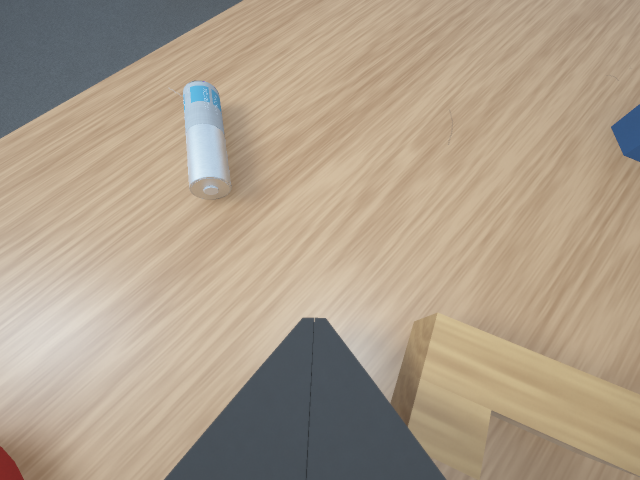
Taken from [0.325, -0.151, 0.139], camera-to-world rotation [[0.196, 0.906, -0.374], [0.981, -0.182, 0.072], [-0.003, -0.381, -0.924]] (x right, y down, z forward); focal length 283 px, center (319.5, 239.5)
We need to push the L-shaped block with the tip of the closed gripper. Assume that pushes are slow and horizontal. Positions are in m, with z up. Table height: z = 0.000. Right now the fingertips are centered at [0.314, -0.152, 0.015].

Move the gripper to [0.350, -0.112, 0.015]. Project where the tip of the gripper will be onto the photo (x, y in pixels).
[433, 404]

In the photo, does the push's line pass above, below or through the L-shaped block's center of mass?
Below it

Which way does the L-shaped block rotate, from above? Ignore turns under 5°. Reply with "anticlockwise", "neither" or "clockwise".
anticlockwise
